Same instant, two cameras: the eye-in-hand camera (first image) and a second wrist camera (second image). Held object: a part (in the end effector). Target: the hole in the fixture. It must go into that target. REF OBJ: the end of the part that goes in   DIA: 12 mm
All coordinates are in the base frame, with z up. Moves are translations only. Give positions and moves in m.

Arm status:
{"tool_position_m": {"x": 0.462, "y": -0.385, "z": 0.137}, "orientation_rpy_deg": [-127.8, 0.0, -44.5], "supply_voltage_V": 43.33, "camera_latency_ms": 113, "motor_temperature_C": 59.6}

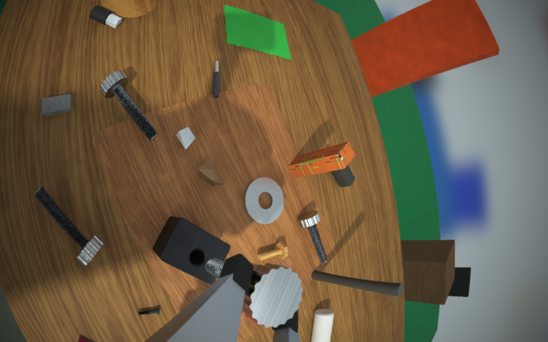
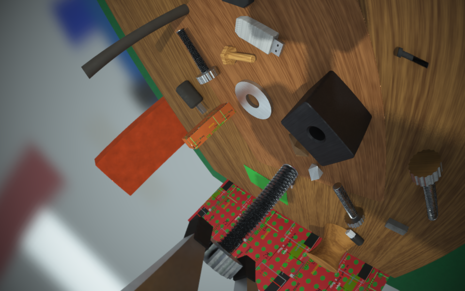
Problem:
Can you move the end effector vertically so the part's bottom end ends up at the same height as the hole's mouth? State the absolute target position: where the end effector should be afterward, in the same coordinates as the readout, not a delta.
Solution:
{"x": 0.462, "y": -0.385, "z": 0.104}
